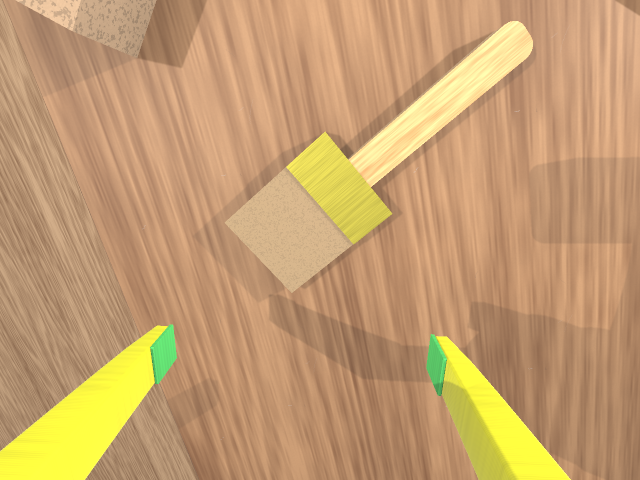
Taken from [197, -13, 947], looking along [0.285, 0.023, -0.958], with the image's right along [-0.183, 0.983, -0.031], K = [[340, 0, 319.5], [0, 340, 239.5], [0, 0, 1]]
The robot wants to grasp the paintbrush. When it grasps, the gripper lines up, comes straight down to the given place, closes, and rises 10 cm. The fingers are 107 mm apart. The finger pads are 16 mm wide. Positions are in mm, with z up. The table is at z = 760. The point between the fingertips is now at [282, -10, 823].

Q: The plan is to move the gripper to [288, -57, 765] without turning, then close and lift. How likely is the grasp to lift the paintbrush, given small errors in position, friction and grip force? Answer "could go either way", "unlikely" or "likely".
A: unlikely
